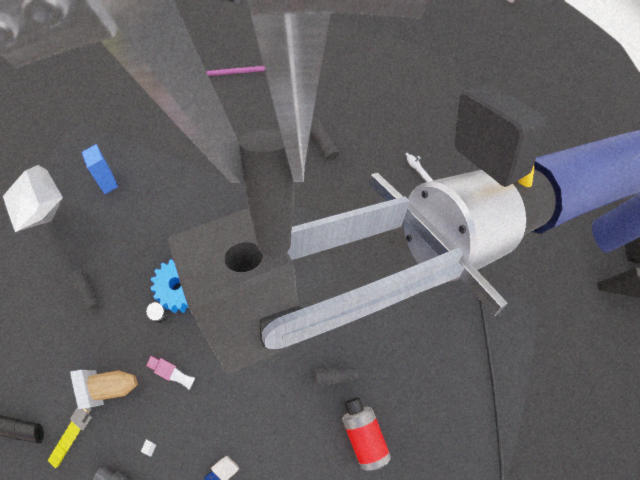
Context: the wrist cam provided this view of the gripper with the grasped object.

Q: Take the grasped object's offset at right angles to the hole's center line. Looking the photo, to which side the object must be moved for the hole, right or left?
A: Left
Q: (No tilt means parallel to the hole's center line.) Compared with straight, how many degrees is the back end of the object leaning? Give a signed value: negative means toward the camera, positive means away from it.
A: +6.3°
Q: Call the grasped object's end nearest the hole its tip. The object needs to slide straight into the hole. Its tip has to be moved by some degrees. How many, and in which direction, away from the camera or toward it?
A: 6.3 degrees, away from the camera.
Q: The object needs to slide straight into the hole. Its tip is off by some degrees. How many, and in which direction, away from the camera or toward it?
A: 6.3 degrees, toward the camera.
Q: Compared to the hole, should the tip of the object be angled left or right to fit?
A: Right.
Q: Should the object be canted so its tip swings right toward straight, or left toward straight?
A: Right
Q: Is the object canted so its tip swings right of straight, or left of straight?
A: Left
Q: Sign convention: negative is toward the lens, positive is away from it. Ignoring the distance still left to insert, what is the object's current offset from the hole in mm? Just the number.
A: -7.3
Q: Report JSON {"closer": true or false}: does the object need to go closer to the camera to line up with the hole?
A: {"closer": false}
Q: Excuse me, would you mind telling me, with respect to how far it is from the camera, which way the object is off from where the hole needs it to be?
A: Too near the camera
